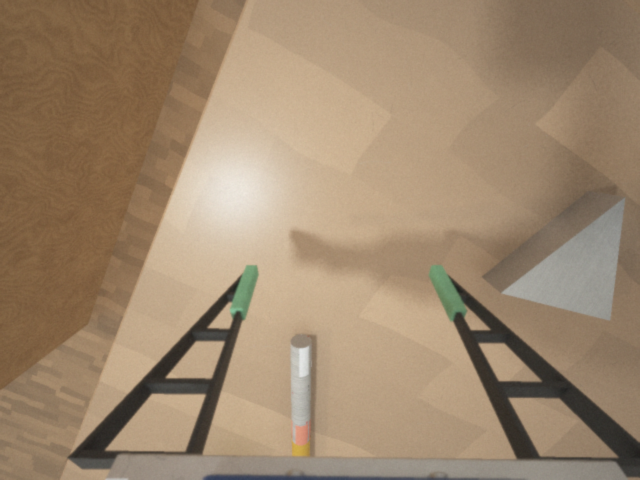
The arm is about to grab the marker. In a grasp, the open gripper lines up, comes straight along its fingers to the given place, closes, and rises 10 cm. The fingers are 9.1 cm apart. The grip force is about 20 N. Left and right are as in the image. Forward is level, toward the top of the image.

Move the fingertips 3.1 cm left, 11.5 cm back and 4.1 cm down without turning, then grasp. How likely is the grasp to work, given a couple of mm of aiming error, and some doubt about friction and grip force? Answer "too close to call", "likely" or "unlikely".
likely

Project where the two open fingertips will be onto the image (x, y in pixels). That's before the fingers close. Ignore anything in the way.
(241, 376) and (354, 377)

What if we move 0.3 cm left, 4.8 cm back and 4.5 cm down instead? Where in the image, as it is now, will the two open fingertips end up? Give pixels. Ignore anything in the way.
(272, 302) and (394, 303)

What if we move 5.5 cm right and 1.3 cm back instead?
(360, 292) and (528, 293)

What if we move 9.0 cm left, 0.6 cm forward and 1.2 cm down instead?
(105, 250) and (263, 250)

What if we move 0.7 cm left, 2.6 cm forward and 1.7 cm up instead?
(229, 232) and (433, 232)

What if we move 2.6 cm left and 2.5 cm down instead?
(226, 252) and (373, 252)
